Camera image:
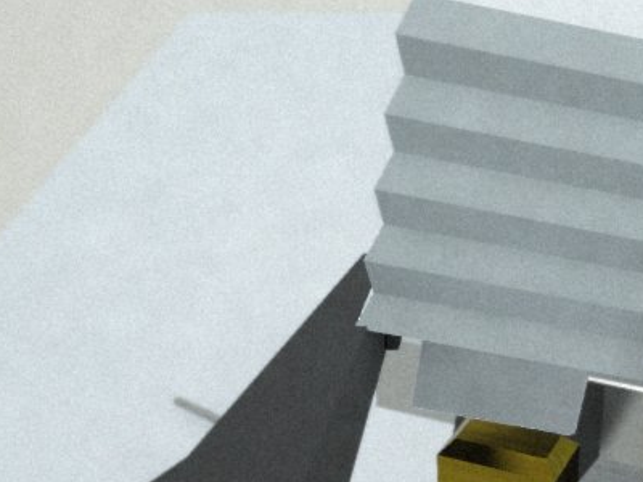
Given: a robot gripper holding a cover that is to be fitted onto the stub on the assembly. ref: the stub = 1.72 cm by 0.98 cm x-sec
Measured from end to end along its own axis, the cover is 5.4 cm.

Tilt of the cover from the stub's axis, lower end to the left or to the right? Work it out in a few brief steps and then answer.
Lower end at (496, 396)
50 mm back along its center line: (569, 32)
If it were straight, that would be at (493, 29)
The difference has a component of 76.2 px to the right
At about 8.57 px/mm, that's 76.2 / 8.57 = 8.9 mm
Its upper end leans asin(8.9 / 50) = 10° that way, so its lower end points to the left
Final answer: left
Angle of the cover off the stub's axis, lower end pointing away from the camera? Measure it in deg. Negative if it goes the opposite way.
-3
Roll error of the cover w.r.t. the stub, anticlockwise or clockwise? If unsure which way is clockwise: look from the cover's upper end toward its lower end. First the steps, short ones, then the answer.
Across its lower end, its midline runs from (417, 382) to (575, 410)
Matched to the stub, that would run from (425, 370) to (570, 423)
So it's rolled about 19° anticlockwise
Final answer: anticlockwise
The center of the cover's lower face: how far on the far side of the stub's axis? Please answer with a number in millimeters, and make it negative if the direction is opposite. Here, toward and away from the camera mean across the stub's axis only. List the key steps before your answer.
Lower end at (496, 396), stub at (508, 437)
Gap along the axis ≈ 5.0 mm
Pushed straight on, it lands at (497, 426)
Its miss has a component of 10.2 px further from the camera
Scale that way ≈ 4.09 px/mm
Offset = 10.2 / 4.09 = 2.5 mm
Final answer: 2.5
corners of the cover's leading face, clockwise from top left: (424, 358), (575, 385), (574, 437), (410, 408)
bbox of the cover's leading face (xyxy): [410, 358, 575, 437]
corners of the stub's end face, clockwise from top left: (473, 416), (561, 436), (546, 459), (455, 437)
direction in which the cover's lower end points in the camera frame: [-0.19, 0.89, 0.42]
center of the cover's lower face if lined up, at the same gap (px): (508, 406)
